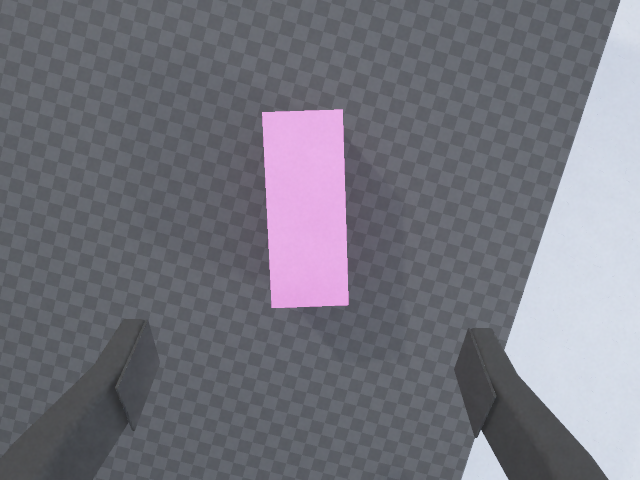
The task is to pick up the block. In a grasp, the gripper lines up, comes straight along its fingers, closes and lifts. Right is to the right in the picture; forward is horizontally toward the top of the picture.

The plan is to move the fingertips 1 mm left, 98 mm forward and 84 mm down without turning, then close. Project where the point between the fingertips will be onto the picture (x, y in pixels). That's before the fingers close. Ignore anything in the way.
[308, 106]

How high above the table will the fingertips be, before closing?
52 mm

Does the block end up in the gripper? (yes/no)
yes
